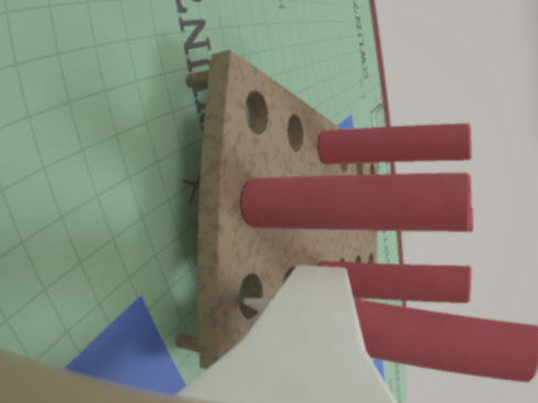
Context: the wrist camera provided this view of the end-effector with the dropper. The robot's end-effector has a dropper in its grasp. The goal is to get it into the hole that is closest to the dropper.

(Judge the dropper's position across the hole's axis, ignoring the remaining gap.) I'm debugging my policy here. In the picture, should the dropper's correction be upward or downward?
Upward
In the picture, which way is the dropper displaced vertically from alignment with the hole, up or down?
Down
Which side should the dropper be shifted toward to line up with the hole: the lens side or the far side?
the far side
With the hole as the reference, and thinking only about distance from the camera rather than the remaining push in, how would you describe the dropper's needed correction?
Further from the camera
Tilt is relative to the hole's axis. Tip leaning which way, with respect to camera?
Toward the camera.
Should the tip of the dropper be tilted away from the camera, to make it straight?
Yes
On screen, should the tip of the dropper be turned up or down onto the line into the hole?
down
